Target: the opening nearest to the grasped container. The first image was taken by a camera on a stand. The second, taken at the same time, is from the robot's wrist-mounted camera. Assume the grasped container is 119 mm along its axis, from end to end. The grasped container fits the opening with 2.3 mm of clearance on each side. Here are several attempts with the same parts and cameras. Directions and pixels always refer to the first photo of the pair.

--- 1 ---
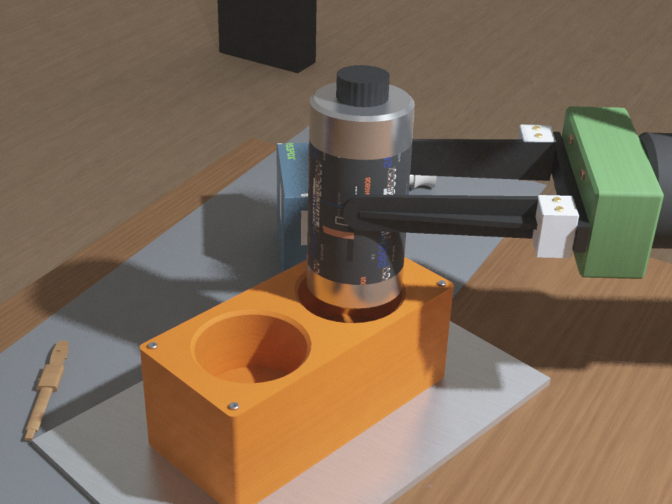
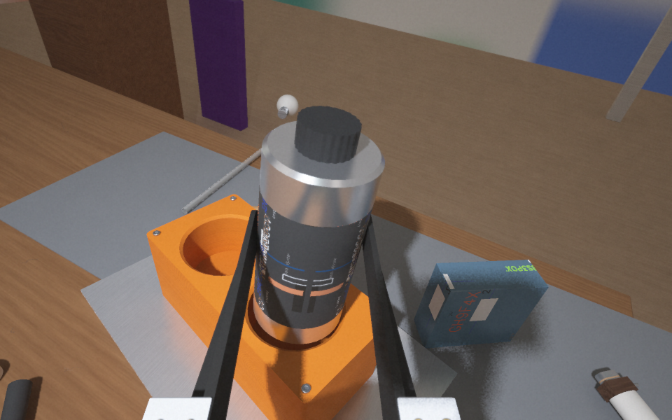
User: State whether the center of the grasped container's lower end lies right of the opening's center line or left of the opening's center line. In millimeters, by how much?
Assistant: Right, 2 mm
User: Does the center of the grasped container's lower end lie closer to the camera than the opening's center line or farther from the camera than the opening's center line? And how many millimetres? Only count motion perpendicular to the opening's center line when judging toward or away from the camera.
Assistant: Farther, 1 mm
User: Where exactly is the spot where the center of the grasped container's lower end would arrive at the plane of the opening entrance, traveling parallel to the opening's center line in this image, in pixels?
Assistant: (354,288)

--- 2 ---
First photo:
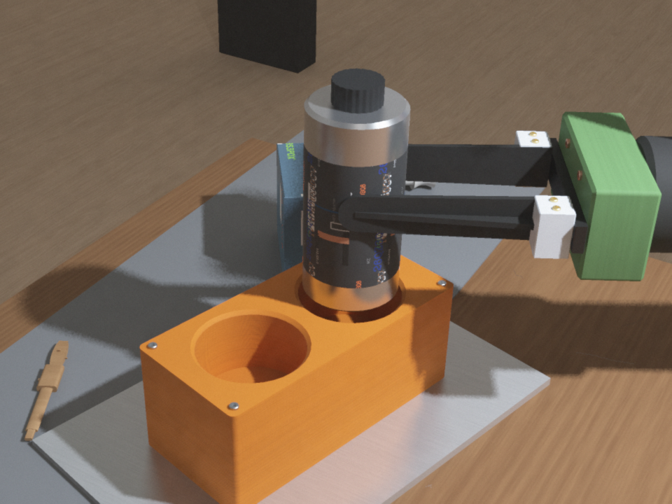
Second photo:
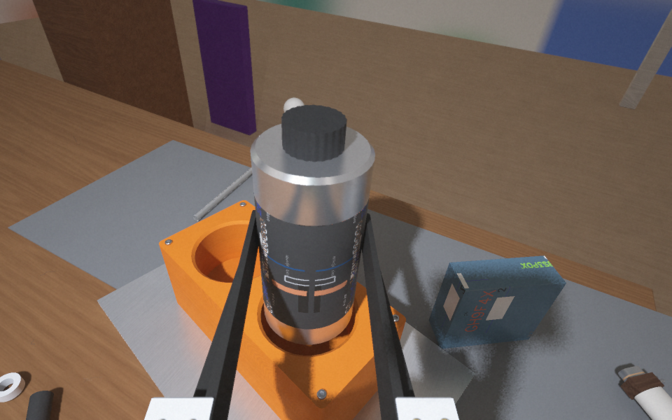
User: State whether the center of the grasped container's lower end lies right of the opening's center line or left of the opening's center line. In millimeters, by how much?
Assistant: 0 mm
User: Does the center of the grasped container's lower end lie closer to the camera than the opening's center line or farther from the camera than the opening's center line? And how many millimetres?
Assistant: 0 mm
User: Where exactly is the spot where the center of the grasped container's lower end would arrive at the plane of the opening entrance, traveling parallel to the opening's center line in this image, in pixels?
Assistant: (350,289)

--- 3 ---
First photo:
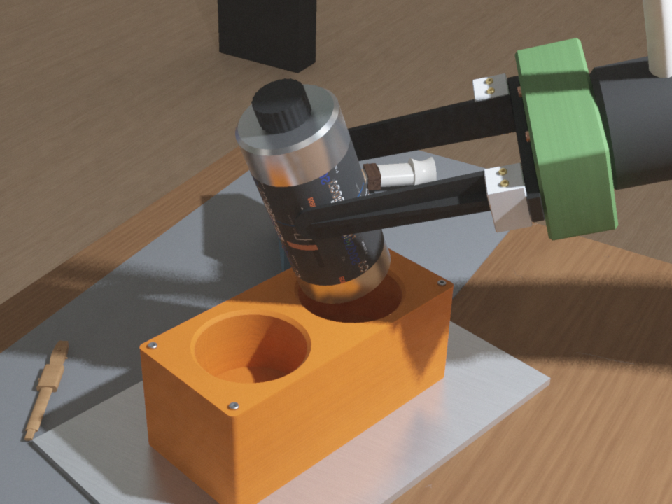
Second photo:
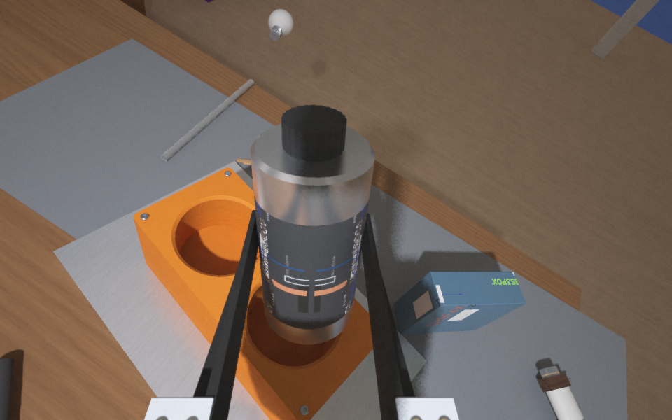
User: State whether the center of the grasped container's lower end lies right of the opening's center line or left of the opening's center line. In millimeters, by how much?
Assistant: Left, 3 mm
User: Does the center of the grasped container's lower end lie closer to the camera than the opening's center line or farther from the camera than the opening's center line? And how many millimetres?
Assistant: Farther, 6 mm
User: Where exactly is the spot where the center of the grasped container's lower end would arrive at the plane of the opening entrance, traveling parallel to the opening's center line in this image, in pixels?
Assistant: (344,282)

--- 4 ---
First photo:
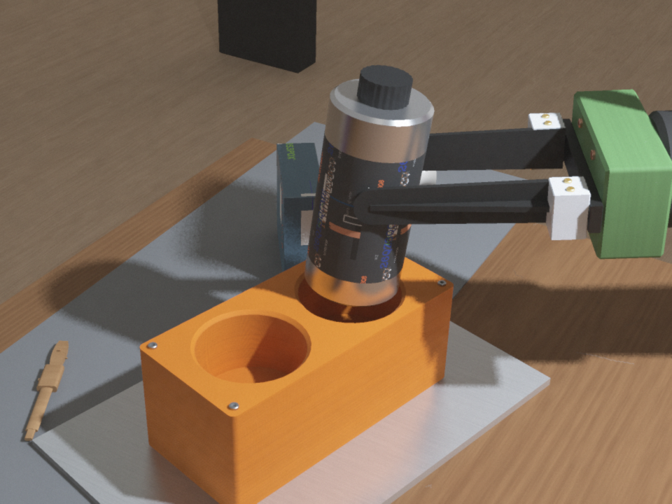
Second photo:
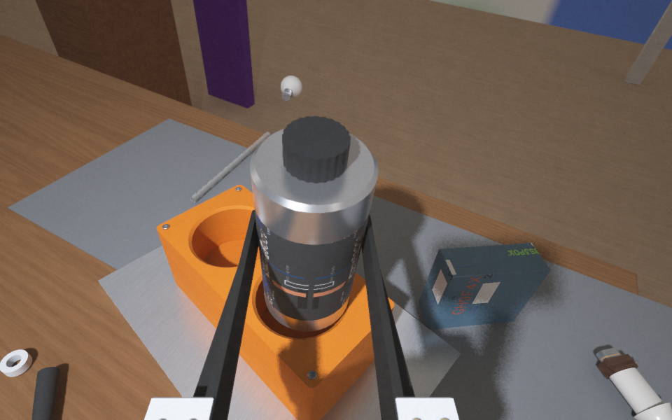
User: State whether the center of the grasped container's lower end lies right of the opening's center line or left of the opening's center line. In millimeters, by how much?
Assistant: 0 mm
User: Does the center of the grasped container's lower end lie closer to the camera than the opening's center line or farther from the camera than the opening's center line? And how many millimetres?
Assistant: Farther, 4 mm
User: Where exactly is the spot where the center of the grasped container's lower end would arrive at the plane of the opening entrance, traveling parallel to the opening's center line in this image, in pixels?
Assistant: (351,286)

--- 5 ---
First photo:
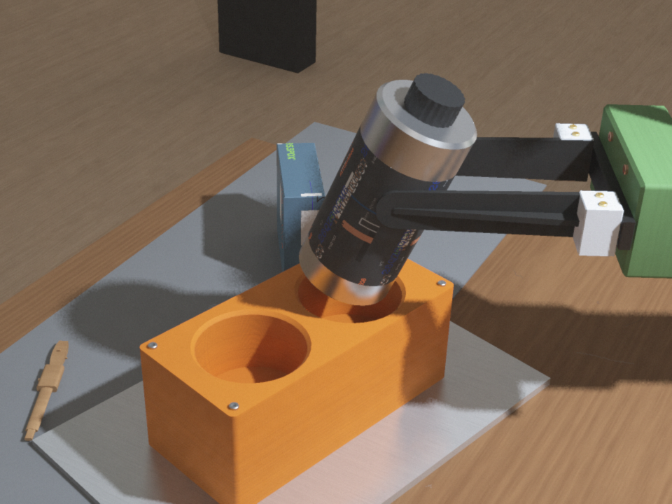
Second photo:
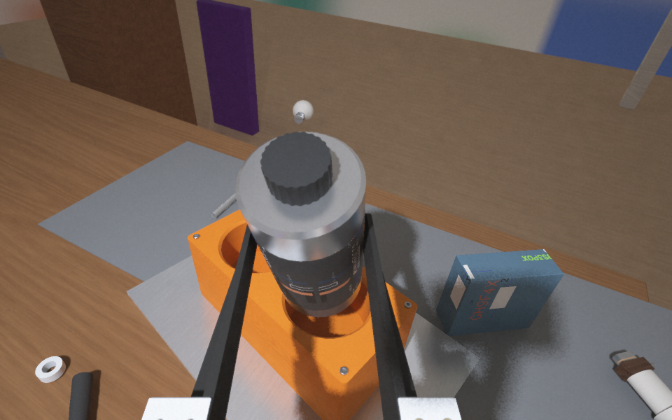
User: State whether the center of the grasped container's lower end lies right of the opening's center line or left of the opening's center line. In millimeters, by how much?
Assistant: Left, 4 mm
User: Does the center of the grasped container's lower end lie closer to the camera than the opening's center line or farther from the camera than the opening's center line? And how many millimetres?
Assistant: Closer, 5 mm
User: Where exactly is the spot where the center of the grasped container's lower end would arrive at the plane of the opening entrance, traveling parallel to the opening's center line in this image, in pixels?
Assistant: (342,295)

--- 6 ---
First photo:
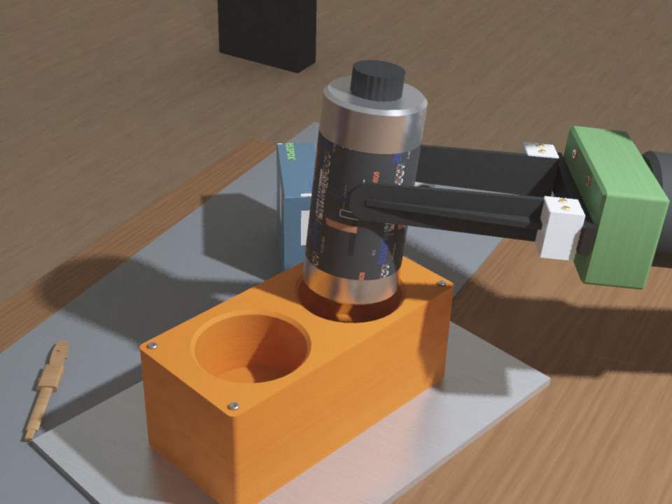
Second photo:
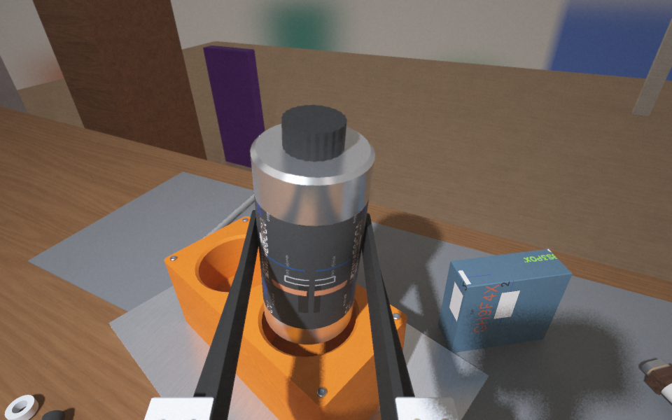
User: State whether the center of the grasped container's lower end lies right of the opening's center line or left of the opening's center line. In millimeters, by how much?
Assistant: 0 mm
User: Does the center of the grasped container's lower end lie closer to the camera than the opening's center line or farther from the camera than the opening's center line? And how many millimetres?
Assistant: 0 mm
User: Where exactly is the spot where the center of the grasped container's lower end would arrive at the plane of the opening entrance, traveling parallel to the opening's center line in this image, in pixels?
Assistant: (349,289)
